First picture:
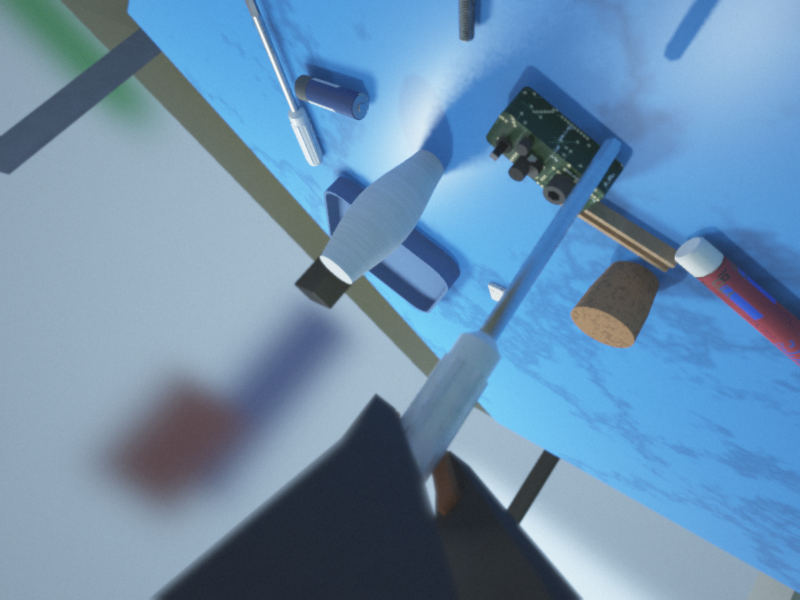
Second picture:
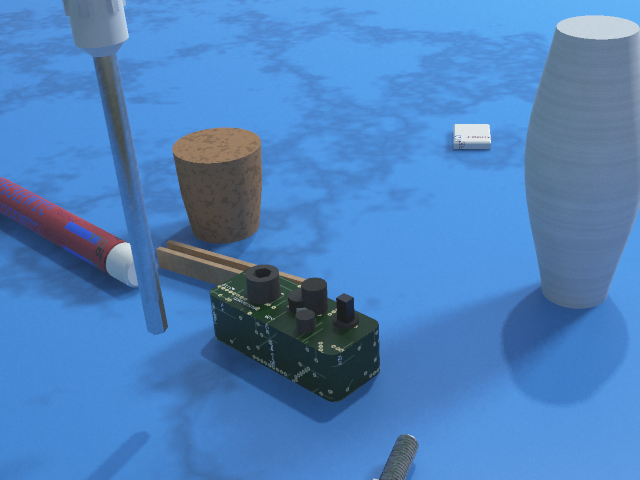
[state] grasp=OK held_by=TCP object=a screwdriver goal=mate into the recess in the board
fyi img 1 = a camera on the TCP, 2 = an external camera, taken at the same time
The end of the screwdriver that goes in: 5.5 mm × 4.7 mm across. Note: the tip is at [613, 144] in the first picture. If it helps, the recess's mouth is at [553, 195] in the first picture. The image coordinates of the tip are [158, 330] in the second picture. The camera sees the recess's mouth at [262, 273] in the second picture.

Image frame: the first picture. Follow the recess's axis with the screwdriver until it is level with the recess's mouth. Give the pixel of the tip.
[615, 141]
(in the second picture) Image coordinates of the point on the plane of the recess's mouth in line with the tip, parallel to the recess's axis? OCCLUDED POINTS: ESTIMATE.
[158, 334]
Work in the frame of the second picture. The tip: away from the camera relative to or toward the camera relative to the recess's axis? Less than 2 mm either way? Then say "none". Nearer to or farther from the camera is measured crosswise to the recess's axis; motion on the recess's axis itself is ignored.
toward
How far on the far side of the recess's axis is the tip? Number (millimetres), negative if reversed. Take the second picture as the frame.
-24.7
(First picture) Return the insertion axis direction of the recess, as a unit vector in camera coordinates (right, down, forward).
[0.61, -0.75, 0.25]
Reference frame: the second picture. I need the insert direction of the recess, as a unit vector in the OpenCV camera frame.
[0.05, 0.88, 0.48]
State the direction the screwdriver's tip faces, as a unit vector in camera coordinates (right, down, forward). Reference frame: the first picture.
[0.58, -0.78, 0.25]
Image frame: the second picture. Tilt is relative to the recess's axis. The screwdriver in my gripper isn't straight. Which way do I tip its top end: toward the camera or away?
Toward the camera.
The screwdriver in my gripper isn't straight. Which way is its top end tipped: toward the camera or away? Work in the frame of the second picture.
Away from the camera.
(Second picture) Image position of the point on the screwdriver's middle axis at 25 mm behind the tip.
[141, 247]
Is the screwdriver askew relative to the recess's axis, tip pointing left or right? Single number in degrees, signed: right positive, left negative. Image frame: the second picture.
+2
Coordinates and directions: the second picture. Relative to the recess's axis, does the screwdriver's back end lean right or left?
left
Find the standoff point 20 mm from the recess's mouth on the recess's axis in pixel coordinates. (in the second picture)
[256, 212]
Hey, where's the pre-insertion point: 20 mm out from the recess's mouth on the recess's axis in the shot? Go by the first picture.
[526, 231]
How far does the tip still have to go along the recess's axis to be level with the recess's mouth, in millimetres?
1.4 mm
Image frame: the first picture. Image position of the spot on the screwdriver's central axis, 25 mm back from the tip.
[575, 201]
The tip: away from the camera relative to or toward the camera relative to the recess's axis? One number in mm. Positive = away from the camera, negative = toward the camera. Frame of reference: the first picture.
-38.7
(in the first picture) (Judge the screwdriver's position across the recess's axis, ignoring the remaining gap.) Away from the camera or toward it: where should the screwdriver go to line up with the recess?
Away from it
